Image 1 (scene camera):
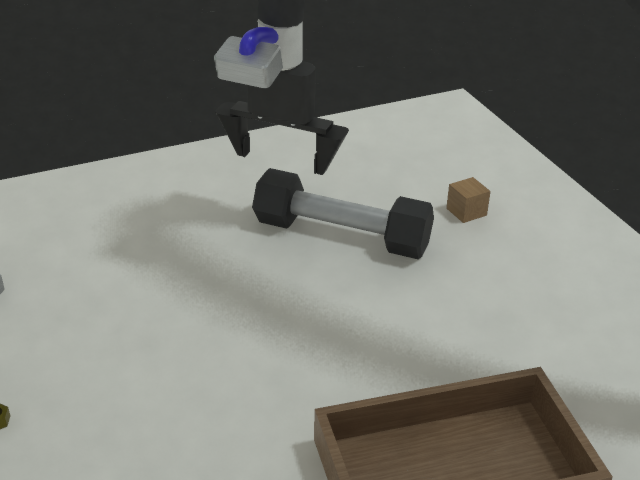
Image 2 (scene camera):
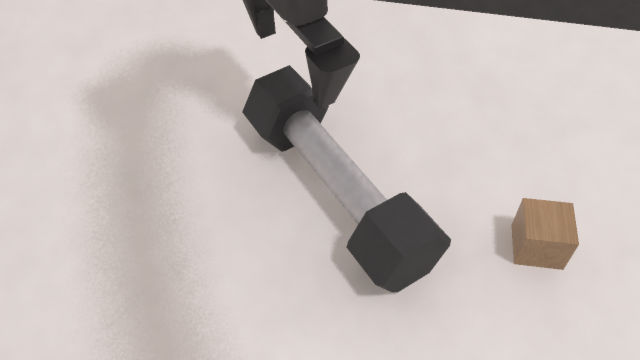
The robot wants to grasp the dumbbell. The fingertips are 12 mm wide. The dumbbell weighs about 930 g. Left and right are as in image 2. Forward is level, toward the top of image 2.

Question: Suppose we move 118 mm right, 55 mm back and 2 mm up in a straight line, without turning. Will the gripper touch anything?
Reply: No.
